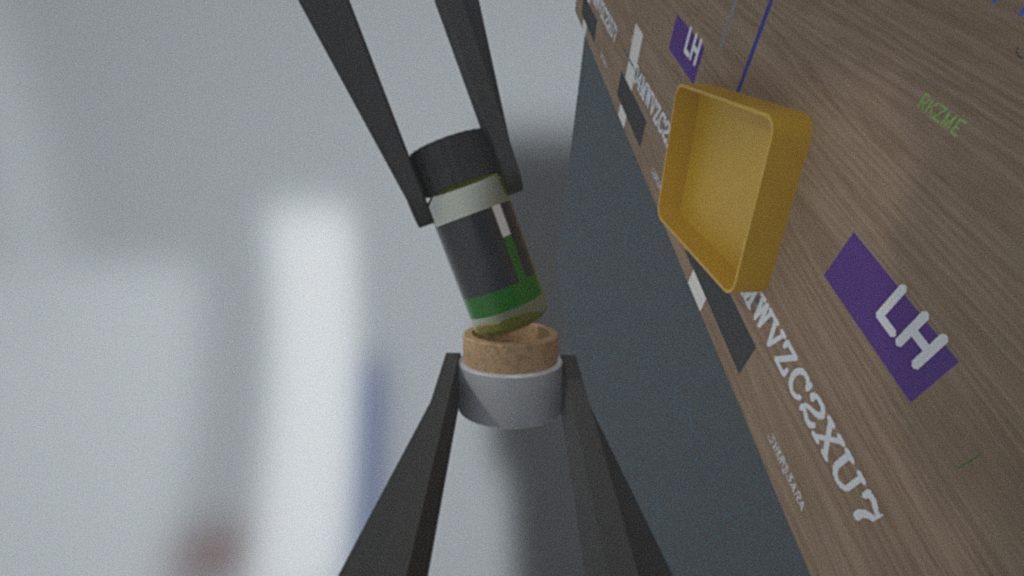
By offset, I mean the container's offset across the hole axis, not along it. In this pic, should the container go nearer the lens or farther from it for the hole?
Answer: Farther
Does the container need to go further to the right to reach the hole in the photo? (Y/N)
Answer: N
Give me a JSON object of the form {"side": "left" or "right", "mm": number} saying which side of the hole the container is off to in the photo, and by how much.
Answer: {"side": "right", "mm": 0.9}
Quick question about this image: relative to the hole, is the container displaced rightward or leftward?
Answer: It's displaced rightward.
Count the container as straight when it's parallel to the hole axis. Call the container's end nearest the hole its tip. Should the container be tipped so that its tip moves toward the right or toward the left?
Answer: Its tip should move toward the left.
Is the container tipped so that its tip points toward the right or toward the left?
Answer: Its tip points toward the right.
